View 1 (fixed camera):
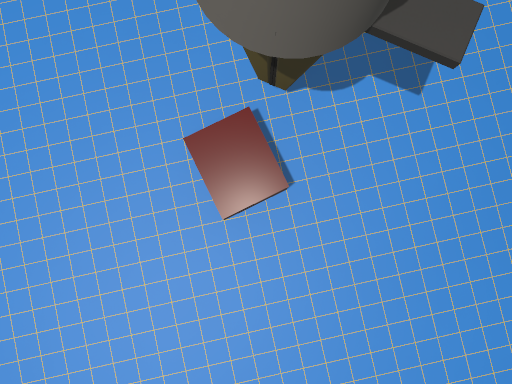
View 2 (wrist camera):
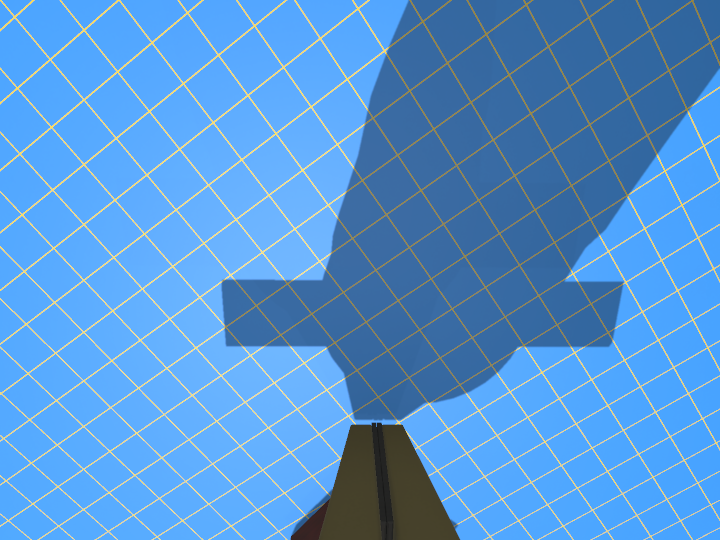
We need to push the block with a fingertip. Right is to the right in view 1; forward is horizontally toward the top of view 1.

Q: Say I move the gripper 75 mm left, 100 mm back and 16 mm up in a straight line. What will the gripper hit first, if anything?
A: The block
